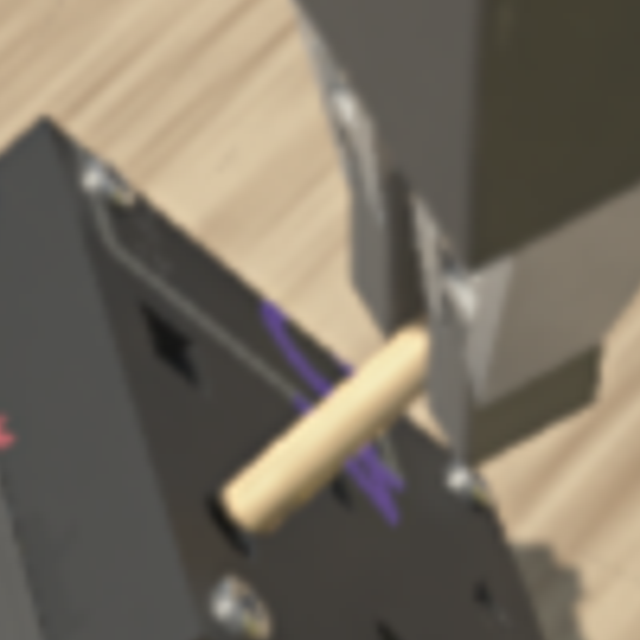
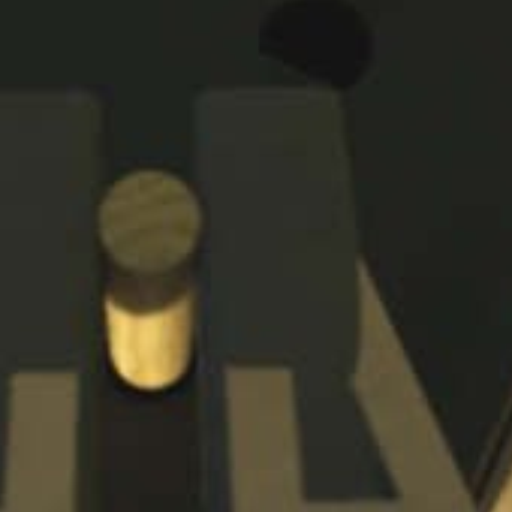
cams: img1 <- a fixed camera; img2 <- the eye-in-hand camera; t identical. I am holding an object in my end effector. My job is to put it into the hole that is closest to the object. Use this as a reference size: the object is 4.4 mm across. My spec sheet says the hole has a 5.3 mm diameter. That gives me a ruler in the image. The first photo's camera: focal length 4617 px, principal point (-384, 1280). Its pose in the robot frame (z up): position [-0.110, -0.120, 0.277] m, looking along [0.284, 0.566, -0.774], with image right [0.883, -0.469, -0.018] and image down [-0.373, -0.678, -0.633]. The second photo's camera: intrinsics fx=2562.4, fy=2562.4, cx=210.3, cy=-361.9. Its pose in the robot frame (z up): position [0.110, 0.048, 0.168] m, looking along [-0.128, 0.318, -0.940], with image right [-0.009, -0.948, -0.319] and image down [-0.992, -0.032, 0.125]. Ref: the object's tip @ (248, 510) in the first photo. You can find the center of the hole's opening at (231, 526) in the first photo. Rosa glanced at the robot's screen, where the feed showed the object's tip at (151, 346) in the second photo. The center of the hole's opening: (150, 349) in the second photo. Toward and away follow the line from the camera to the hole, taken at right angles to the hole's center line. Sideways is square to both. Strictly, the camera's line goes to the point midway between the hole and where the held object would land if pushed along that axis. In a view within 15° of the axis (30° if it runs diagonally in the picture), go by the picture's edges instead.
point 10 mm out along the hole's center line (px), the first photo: (333, 446)
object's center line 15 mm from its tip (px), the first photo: (387, 386)
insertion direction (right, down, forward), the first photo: [-0.70, 0.52, 0.49]
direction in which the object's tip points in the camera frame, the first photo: [-0.60, 0.50, 0.63]
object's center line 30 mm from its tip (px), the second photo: (149, 228)
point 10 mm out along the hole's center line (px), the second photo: (149, 283)
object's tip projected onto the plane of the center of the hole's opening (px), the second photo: (151, 359)
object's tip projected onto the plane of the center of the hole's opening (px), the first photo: (228, 526)
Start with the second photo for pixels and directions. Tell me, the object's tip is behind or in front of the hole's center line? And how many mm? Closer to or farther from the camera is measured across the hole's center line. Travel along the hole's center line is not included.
in front, 0.5 mm
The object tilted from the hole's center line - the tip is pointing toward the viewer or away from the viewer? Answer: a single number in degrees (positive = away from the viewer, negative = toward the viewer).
10.0
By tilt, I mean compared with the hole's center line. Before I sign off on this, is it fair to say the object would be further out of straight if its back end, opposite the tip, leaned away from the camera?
No
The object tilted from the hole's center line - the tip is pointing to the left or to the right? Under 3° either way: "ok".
ok
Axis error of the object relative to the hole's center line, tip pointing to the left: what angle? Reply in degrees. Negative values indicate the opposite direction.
0.0
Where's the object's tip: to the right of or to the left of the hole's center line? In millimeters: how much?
right, 0.1 mm
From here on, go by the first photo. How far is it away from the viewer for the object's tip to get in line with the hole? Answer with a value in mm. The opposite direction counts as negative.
0.5
